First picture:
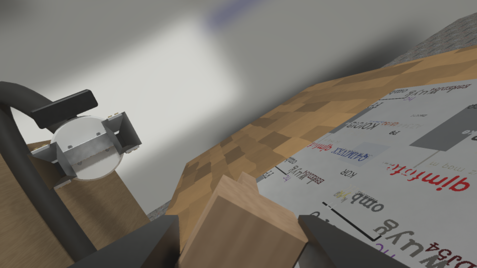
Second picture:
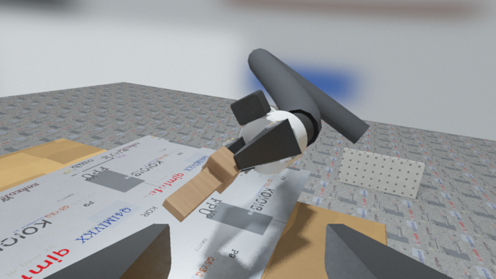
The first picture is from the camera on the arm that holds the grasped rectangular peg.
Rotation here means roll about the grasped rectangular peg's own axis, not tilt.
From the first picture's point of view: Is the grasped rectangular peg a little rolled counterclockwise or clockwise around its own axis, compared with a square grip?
Clockwise

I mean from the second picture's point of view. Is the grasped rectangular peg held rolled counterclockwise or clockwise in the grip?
Counterclockwise

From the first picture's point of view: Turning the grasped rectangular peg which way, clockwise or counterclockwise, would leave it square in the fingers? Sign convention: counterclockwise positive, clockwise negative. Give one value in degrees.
29
